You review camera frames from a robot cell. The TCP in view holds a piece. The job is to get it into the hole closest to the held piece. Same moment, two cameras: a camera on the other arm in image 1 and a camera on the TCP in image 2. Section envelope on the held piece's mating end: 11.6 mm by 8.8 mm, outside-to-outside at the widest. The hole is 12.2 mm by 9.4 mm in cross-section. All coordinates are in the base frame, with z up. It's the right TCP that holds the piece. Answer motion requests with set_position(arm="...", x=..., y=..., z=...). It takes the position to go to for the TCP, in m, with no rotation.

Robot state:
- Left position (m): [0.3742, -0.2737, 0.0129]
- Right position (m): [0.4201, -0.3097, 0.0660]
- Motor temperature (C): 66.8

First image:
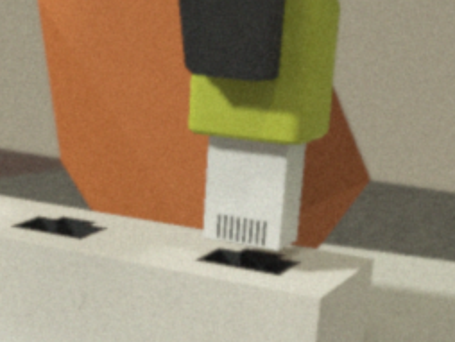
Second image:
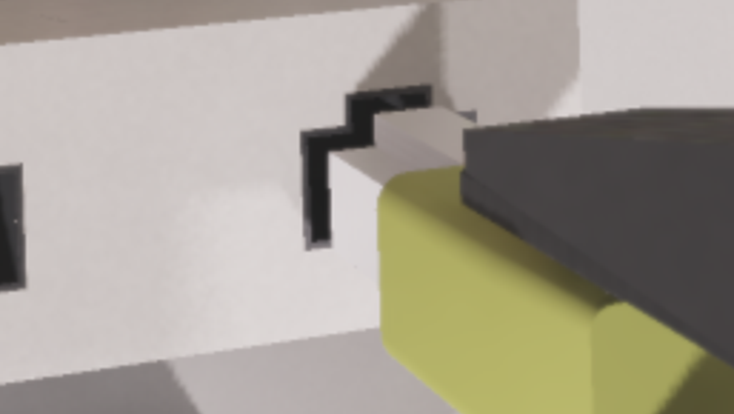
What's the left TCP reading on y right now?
-0.2737 m
